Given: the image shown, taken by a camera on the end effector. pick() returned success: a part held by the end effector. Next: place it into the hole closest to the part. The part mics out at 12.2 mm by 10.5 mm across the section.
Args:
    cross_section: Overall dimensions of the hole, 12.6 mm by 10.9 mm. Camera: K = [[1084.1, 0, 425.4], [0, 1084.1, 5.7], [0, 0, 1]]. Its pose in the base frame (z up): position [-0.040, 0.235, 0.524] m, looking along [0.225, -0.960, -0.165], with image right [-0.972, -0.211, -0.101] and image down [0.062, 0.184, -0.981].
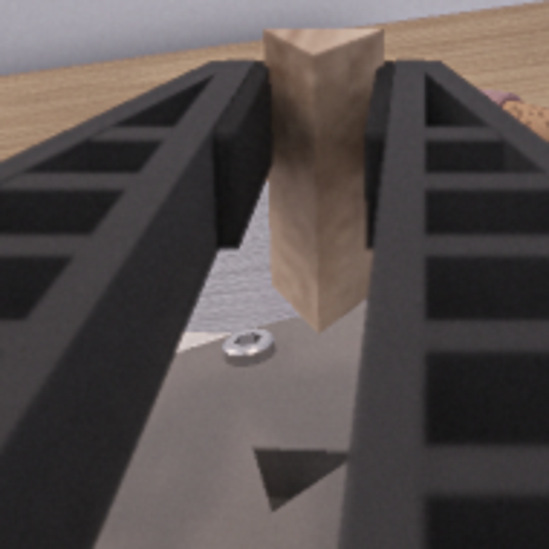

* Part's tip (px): x=325, y=300
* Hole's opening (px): x=295, y=468
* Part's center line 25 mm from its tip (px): x=320, y=65
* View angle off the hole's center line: 58.5 deg
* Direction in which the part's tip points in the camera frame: [0.00, 0.98, 0.20]
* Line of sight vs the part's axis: 63.2 deg
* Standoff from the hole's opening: 19.7 mm
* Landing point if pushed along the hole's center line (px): x=347, y=474
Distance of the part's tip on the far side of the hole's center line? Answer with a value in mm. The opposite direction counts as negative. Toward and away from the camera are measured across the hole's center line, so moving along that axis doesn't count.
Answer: -2.9
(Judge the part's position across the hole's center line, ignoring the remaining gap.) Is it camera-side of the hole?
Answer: Yes.
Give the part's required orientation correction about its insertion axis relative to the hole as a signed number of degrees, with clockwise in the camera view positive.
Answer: 12.1°
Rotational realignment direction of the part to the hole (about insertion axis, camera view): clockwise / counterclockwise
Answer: clockwise
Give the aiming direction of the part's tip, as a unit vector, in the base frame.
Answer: [0.11, -0.02, -0.99]
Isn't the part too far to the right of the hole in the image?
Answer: Yes
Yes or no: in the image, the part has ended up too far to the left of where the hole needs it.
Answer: No
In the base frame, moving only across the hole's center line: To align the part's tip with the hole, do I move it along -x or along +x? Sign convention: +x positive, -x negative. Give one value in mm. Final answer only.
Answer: 6.0
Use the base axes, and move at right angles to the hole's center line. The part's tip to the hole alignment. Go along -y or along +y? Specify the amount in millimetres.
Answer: -y, 0.7 mm
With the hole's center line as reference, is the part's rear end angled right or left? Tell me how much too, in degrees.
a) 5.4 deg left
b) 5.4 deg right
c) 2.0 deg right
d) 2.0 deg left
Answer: b
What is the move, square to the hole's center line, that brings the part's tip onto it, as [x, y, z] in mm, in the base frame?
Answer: [6.0, -0.7, 0.0]
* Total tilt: 6.2 deg
